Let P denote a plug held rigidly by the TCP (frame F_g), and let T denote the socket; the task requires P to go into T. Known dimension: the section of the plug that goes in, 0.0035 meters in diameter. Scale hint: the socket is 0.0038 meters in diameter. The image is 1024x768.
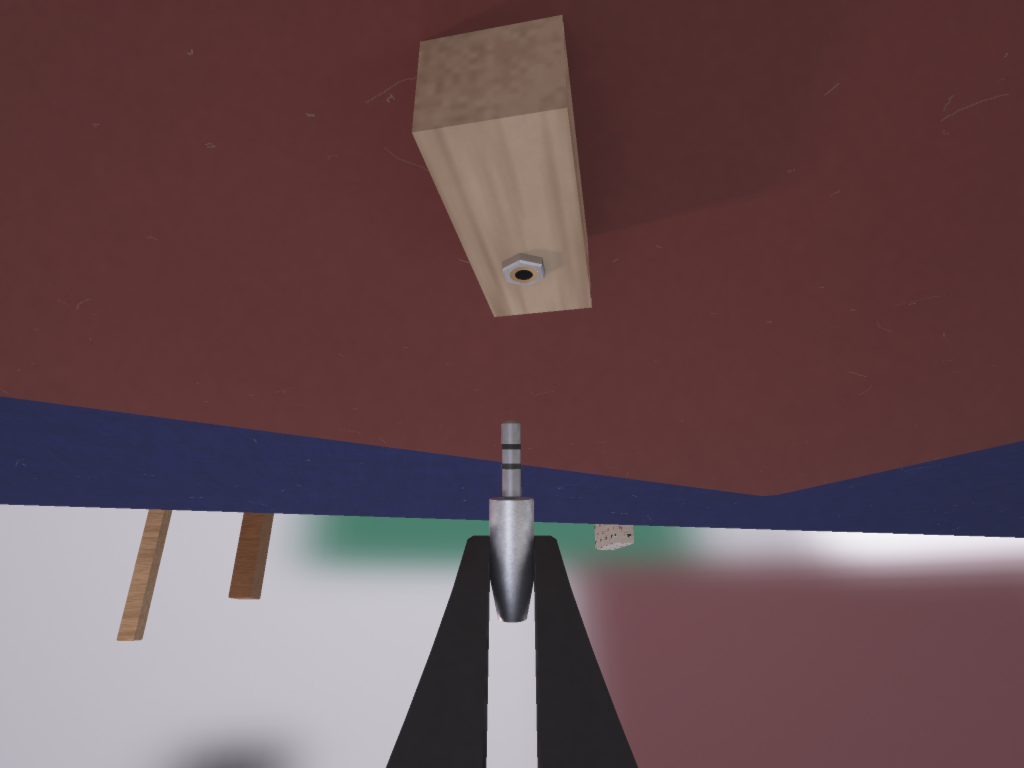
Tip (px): x=511, y=420
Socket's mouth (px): x=523, y=274
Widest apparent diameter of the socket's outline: 18 px
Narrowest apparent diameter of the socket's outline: 10 px
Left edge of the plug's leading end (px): x=504, y=421
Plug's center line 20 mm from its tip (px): x=511, y=532
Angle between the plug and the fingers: 31.0°
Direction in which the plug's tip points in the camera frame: [-0.01, -0.99, 0.11]
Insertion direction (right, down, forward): [0.00, -0.92, 0.39]
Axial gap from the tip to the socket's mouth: 33 mm
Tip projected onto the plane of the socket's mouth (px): x=511, y=269
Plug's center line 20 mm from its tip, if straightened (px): x=511, y=532
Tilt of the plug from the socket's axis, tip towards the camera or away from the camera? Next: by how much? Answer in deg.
16.3° towards
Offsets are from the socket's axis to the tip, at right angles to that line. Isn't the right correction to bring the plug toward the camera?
No
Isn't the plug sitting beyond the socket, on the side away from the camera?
No
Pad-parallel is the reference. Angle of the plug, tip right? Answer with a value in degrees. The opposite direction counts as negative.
-0.4
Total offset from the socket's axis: 3 mm
